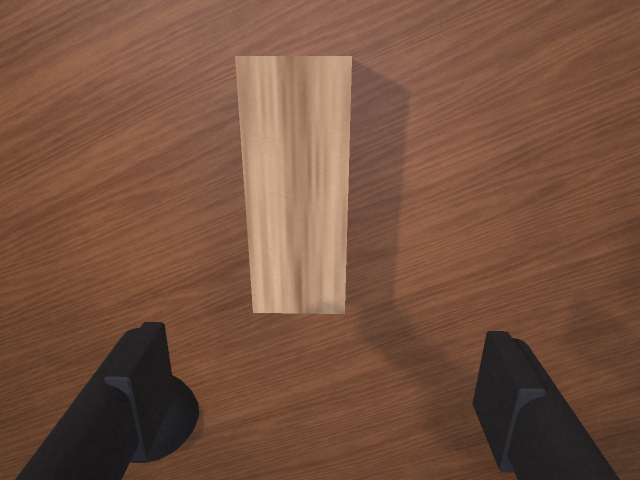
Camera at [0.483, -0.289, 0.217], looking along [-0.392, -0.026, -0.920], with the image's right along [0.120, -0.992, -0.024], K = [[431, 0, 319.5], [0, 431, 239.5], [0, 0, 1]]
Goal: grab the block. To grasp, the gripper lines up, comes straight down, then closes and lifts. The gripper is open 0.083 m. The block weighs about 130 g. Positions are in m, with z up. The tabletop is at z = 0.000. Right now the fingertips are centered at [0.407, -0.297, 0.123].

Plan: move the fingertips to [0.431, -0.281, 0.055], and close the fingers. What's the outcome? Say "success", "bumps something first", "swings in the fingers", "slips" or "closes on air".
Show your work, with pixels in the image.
Open fingertips: [187, 194] and [398, 199]
Their height above the table: 0.055 m
Way in: clear.
Between the pads: nothing. They close 0.006 m short of it.
Answer: closes on air

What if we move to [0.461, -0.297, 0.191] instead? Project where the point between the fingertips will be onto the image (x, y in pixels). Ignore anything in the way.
[397, 379]

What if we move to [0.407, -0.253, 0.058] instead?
[218, 246]
